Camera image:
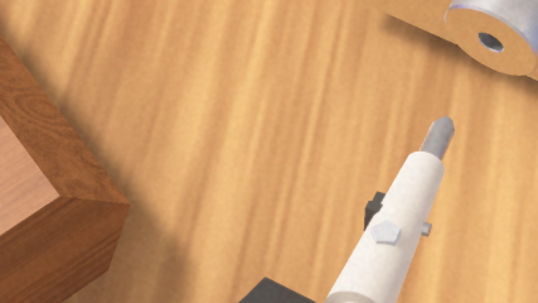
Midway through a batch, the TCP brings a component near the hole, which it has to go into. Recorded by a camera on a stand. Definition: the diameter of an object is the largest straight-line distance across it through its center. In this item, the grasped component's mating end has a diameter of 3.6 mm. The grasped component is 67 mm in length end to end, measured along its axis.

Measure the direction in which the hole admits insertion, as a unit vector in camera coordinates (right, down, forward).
[0.44, -0.75, 0.50]
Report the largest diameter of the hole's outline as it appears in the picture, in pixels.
28 px
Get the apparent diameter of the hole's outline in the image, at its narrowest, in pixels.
12 px
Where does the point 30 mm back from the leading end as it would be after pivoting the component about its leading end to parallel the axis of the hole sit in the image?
[335, 298]
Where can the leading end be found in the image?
[446, 121]
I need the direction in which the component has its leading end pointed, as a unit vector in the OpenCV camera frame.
[0.23, -0.60, 0.77]
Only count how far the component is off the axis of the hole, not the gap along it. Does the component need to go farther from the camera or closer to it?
Closer to the camera, by 2.4 mm.
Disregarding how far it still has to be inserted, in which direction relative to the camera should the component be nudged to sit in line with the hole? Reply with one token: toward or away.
toward
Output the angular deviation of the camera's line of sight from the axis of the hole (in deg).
63.2°
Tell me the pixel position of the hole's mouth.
[490, 42]
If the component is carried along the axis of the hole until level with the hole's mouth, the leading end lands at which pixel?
[490, 51]
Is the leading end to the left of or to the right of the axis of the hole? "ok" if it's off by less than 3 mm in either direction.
ok
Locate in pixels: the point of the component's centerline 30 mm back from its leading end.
[373, 276]
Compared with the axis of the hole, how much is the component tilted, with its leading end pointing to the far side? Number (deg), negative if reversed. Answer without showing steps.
20.9
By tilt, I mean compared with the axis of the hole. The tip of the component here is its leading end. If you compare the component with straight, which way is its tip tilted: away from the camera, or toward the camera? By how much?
Away from the camera, 20.9 degrees
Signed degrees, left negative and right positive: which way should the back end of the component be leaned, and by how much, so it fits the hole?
-4.9°
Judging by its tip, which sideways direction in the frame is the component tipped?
Left
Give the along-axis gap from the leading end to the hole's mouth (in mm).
13.2 mm
